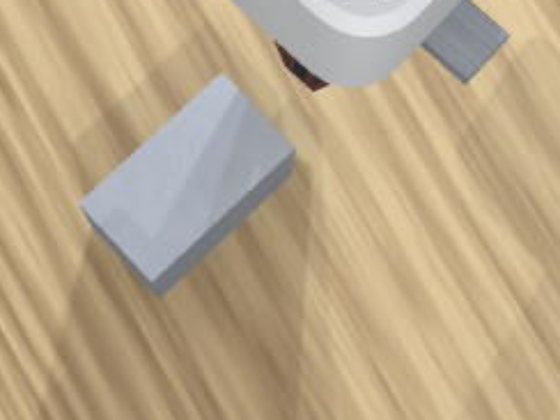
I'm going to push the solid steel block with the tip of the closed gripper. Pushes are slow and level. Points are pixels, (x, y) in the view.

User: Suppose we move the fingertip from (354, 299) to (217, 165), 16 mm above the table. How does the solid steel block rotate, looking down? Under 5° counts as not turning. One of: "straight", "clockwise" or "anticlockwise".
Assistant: anticlockwise
